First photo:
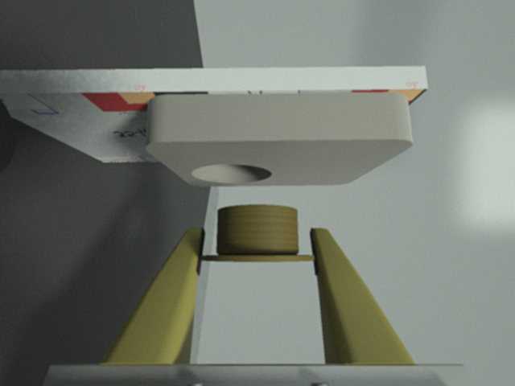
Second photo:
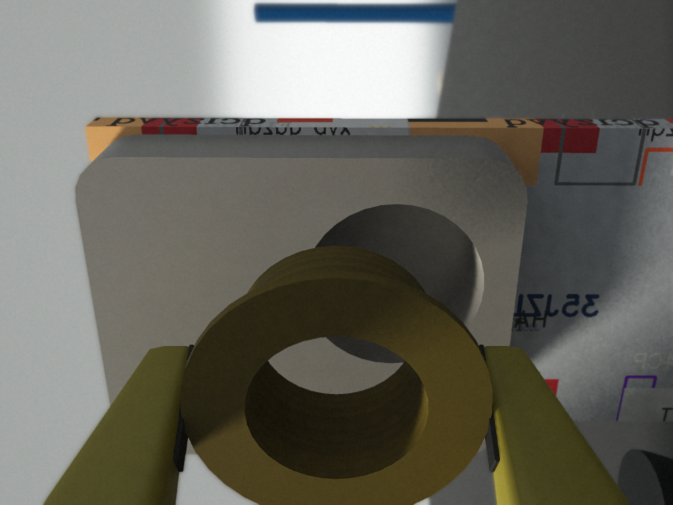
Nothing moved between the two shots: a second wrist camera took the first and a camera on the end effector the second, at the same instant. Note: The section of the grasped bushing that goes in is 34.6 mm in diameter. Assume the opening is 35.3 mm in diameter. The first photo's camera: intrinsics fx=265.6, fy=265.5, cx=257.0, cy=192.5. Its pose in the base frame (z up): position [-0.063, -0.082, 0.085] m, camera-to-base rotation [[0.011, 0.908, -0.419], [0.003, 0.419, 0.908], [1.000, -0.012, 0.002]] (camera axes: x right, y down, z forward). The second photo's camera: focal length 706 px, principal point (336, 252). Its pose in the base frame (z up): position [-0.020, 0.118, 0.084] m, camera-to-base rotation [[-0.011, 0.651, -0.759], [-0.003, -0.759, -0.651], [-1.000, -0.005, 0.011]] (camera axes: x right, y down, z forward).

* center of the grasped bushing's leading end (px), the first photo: (257, 211)
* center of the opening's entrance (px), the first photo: (232, 175)
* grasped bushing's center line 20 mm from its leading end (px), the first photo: (257, 258)
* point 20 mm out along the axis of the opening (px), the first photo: (232, 219)
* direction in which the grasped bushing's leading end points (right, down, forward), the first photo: [0.00, -0.98, 0.22]
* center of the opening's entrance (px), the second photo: (393, 288)
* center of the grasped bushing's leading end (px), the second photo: (336, 332)
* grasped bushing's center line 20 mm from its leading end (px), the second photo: (336, 409)
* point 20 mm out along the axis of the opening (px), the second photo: (401, 343)
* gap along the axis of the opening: 16.4 mm
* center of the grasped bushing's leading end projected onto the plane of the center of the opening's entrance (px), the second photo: (337, 288)
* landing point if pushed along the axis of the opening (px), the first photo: (257, 174)
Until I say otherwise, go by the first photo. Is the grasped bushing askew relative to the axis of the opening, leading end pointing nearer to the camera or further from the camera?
further
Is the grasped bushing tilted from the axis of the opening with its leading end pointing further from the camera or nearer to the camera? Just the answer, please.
further
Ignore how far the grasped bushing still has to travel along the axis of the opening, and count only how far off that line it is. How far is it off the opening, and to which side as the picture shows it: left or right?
11.0 mm to the right
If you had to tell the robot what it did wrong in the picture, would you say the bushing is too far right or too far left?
I'd say it's too far right.
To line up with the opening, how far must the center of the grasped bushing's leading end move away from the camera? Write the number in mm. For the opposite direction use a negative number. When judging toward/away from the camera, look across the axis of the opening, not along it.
0.7
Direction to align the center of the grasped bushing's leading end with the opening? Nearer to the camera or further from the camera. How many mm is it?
further, 0.7 mm
